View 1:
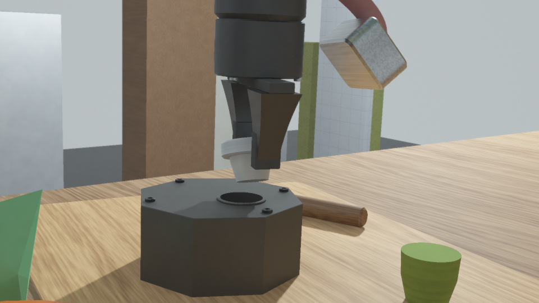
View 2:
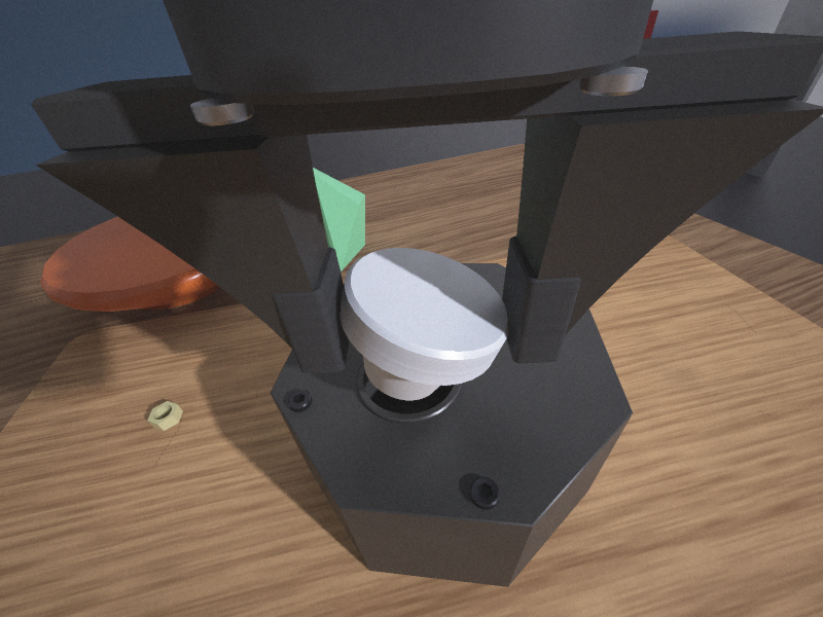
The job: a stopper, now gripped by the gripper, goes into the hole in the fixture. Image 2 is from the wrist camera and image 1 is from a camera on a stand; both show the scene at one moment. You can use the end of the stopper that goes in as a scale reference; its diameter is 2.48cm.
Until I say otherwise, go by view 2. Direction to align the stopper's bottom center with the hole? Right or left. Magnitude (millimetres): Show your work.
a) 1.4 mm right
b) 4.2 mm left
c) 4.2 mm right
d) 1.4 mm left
Bottom at (402, 367), hole at (409, 373)
Gap along the axis ≈ 9.9 mm
Pushed straight in, it lands at (405, 392)
Its miss has a component of 5.4 px left
Scale that way ≈ 3.74 px/mm
Offset = 5.4 / 3.74 = 1.4 mm
=> a

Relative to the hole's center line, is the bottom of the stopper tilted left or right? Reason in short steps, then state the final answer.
Bottom at (402, 367)
20 mm back along its center line: (426, 305)
If it were straight, that would be at (394, 303)
The difference has a component of 31.1 px right
At about 4.81 px/mm, that's 31.1 / 4.81 = 6.5 mm
Its rear end leans asin(6.5 / 20) = 19° that way, so its bottom points left
=> Left

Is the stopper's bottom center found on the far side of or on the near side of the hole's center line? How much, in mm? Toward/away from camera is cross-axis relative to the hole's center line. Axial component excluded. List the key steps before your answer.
View 2: bottom at (402, 367), hole at (409, 373)
View 1: bottom at (252, 180), hole at (241, 197)
Let g be the gap along the axis, d the offset away from view 2's camera, and s the offset to the right in view 2
s ≈ -1.4 mm
In view 2 it looks 1.6 mm out along the axis: 0.64 g + 0.77 d + 0.01 s = 1.6
In view 1 it looks 9.8 mm out along the axis: 0.97 g - 0.09 d + 0.24 s = 9.8
Solving: g = 9.9 mm, d = -6.1 mm
=> Near side, 6.1 mm
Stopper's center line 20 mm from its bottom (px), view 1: (250, 147)
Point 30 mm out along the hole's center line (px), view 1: (243, 147)
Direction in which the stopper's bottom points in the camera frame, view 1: [0.08, 0.99, -0.13]
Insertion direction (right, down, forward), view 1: [-0.04, 0.98, 0.18]
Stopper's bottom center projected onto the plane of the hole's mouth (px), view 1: (252, 197)
